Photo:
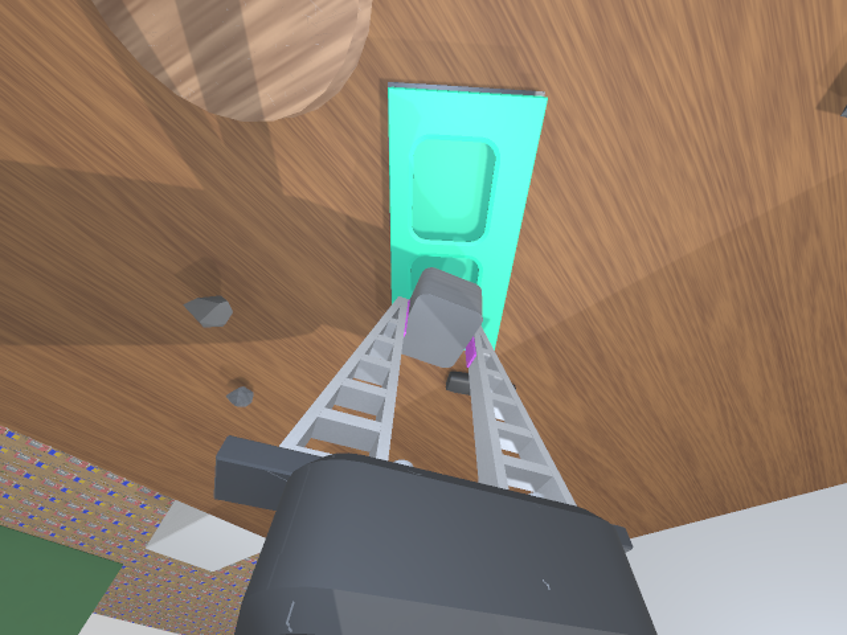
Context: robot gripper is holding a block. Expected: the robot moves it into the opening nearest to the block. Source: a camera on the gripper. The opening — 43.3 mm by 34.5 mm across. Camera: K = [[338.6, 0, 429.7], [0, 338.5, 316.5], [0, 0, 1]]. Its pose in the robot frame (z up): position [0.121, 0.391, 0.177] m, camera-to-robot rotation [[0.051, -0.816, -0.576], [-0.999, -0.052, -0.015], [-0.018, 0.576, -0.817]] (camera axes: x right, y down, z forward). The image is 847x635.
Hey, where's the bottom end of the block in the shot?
(440, 306)

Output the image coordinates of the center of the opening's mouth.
(443, 295)

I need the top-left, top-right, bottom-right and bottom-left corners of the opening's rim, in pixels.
(411, 256), (480, 259), (470, 329), (409, 325)

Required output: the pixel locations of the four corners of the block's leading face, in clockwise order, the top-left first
(425, 264), (485, 287), (452, 341), (399, 322)

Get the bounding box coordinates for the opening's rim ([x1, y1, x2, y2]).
[409, 256, 480, 329]

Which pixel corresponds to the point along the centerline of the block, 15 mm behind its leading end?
(437, 325)

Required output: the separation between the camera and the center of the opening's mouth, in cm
18.1 cm

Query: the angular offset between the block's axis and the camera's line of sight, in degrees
38

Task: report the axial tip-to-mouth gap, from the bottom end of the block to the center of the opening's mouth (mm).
10.9

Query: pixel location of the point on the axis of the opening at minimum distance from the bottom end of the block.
(443, 306)

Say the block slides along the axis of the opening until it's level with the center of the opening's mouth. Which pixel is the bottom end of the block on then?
(439, 294)

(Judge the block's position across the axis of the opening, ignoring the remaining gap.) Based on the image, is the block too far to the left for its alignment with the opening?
Yes

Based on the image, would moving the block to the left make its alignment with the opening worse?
Yes

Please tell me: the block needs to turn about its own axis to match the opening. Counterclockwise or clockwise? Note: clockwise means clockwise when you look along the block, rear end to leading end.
counterclockwise

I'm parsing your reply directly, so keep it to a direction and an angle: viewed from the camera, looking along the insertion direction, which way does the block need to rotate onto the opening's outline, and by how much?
counterclockwise 19°

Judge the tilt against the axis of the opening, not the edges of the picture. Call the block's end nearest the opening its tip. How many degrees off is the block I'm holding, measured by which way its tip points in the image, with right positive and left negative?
5°

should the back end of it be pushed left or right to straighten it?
right

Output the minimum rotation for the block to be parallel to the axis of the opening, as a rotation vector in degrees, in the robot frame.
[4, 5, 0]

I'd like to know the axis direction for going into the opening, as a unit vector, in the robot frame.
[0.00, 0.00, -1.00]

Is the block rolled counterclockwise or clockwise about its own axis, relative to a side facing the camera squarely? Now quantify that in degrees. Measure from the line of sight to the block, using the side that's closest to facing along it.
17 degrees clockwise

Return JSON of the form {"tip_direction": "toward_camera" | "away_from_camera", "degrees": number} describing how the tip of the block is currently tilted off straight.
{"tip_direction": "toward_camera", "degrees": 5}

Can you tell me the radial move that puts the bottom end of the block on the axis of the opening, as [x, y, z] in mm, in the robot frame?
[0.0, -1.6, 0.0]

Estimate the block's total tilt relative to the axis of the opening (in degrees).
7
